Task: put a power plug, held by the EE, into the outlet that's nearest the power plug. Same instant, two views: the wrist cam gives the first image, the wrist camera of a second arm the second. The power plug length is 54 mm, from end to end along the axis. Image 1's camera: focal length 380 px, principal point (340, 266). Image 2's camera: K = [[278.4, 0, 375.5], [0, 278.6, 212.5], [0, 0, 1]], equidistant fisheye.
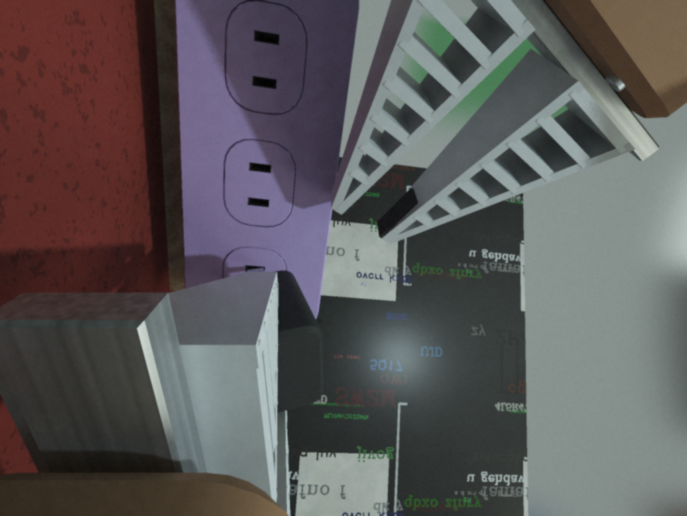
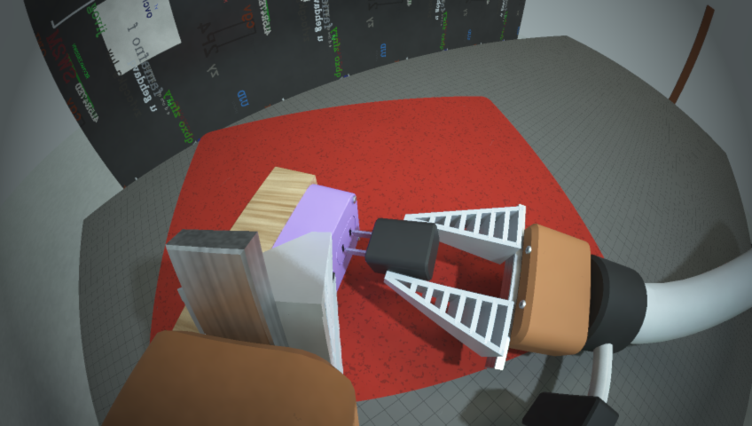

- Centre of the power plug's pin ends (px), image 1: (256, 284)
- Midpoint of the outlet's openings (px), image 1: (254, 283)
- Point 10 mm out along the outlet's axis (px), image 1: (251, 295)
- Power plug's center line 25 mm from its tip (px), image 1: (267, 318)
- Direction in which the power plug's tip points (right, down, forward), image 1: [-0.33, -0.44, 0.84]
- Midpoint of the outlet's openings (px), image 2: (346, 240)
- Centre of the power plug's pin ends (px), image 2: (349, 241)
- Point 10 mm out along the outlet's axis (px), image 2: (361, 244)
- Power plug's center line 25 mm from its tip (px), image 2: (386, 246)
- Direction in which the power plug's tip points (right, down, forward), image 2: [-0.92, -0.08, 0.39]
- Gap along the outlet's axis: 3 mm
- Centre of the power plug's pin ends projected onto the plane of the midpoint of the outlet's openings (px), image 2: (345, 240)
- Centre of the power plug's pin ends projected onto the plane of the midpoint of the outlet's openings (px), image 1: (257, 281)

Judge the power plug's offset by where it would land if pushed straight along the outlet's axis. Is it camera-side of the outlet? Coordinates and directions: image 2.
Yes.

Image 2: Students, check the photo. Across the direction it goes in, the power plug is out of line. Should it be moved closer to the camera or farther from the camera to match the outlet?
Farther

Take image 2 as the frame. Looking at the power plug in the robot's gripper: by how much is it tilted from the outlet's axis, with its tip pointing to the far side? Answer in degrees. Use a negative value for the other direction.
13

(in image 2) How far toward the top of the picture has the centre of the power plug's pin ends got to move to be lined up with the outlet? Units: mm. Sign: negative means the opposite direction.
0

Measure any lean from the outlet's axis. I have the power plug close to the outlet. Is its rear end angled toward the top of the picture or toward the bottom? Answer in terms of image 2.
Top

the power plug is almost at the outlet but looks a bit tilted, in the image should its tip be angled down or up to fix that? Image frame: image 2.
its tip should be angled up.

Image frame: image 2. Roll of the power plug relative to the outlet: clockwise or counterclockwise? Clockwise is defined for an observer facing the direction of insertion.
Counterclockwise
